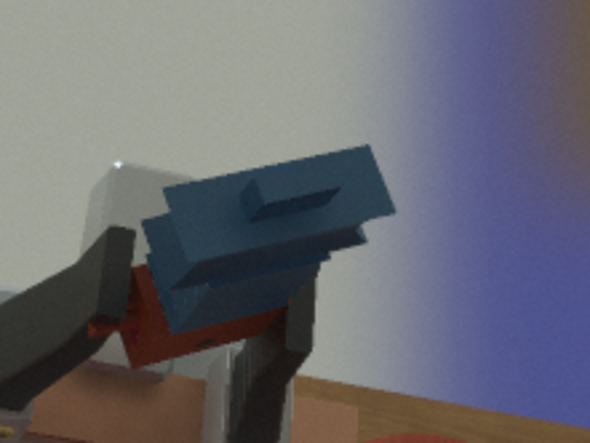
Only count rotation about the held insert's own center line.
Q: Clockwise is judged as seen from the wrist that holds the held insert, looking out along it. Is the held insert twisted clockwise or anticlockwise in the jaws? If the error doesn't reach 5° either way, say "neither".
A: clockwise
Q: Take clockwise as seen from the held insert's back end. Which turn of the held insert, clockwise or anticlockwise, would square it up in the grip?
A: anticlockwise
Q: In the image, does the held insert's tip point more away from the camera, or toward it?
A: toward
